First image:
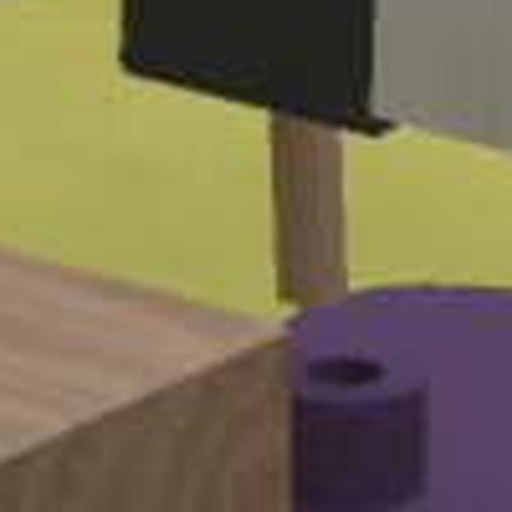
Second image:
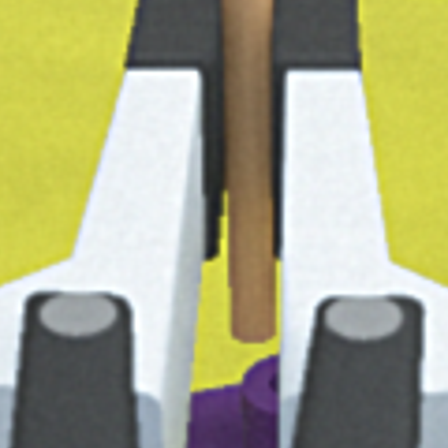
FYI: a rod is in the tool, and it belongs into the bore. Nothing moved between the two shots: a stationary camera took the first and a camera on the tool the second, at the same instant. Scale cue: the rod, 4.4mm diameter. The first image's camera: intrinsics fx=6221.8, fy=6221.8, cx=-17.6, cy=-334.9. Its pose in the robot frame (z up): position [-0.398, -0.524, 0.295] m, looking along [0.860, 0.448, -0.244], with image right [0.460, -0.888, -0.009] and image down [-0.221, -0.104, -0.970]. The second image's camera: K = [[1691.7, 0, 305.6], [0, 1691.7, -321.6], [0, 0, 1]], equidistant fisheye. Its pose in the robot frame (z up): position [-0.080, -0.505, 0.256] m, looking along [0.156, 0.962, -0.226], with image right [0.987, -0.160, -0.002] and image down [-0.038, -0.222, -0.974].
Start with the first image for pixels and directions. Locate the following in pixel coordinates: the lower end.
(312,295)

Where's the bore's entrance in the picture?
(344,371)

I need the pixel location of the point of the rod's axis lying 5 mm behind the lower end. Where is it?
(309,218)

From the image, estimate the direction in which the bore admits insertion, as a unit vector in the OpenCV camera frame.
[0.01, 0.97, 0.24]

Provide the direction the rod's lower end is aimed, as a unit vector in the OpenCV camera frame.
[0.05, 0.98, 0.22]

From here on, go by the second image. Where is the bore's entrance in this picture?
(296,382)

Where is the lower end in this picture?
(253,331)

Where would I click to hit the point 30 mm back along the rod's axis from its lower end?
(247,44)

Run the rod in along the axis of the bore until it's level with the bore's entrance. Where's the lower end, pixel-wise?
(254,383)

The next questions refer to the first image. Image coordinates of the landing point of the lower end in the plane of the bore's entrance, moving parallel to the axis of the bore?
(312,390)

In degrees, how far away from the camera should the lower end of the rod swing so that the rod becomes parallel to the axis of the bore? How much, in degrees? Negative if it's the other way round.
+2

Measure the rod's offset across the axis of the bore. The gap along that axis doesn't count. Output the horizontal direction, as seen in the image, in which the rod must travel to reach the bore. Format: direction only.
right

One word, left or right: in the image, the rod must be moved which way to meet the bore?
right

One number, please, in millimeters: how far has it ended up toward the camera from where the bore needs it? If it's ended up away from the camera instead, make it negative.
+3.4 mm

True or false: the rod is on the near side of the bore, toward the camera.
True

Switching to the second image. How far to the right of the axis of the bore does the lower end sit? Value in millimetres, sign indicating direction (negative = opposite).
-4.0

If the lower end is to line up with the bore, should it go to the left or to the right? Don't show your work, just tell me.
Right
